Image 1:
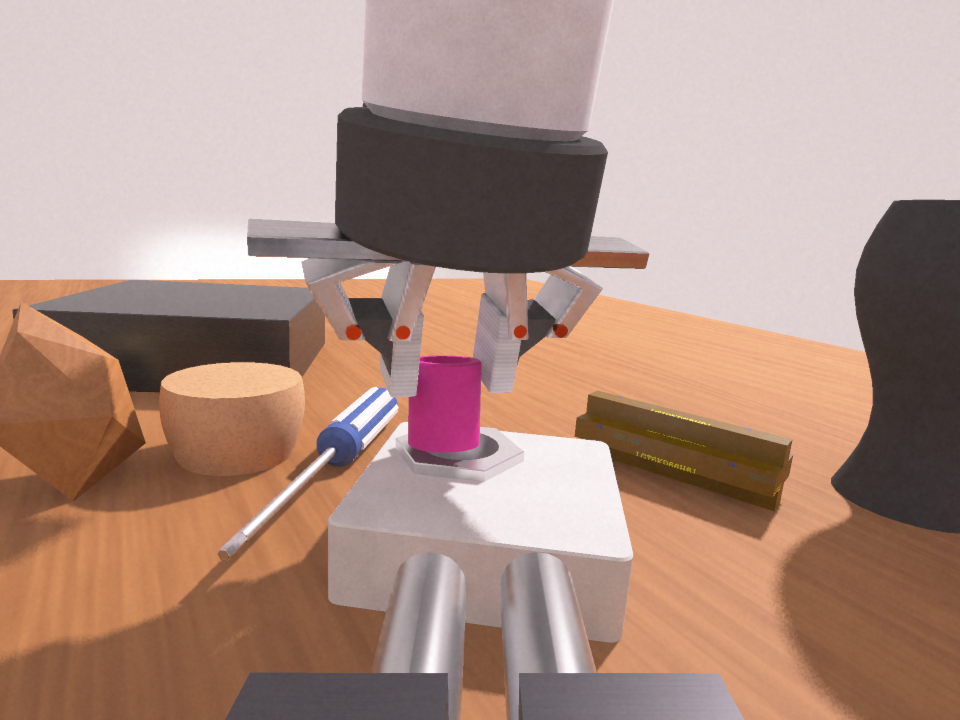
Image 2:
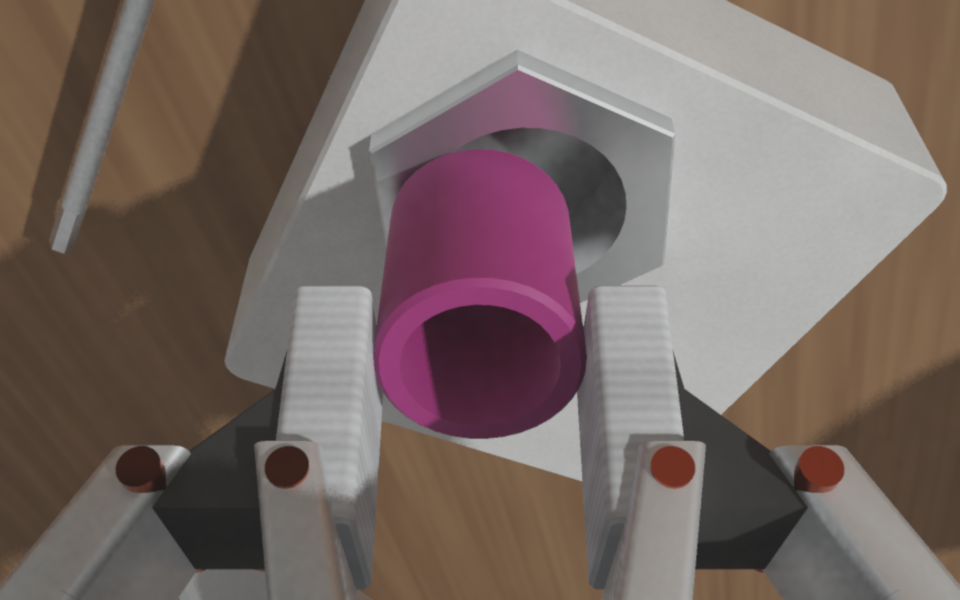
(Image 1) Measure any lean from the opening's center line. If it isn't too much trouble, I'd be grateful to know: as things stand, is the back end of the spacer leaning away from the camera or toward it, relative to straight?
Away
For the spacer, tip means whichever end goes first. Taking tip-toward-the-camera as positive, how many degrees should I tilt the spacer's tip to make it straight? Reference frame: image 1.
-6.3 degrees
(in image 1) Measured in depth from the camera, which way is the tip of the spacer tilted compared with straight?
Toward the camera
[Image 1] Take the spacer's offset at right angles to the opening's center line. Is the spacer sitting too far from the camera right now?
No
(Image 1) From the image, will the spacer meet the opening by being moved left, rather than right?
No
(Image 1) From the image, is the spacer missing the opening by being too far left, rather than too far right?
Yes
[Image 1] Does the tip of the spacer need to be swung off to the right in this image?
No.
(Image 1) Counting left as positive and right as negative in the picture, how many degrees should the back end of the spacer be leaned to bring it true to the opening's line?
-2.0°
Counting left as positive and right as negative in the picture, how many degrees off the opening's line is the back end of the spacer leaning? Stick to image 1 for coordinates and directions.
2.0°
